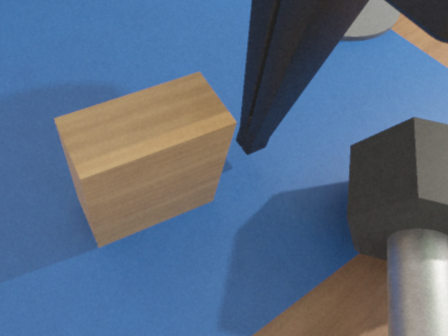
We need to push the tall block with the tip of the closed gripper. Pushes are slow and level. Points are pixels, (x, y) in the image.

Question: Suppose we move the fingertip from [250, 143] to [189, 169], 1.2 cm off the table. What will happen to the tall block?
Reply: It slides along with almost no turn.
